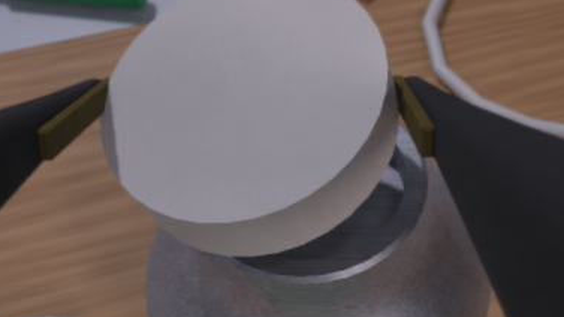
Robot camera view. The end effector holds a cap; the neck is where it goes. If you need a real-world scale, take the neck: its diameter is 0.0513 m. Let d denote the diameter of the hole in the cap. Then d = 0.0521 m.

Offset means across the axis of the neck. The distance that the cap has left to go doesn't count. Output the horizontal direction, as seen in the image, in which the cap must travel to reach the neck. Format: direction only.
right

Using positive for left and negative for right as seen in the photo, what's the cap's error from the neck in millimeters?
+7.8 mm

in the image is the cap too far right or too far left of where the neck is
too far left

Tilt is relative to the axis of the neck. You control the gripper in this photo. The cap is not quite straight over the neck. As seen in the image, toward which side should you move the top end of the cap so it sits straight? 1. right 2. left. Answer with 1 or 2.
1

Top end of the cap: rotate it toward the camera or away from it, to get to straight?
Away

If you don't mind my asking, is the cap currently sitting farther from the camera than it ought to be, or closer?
farther

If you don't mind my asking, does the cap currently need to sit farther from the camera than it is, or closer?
closer

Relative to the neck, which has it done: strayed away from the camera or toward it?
away
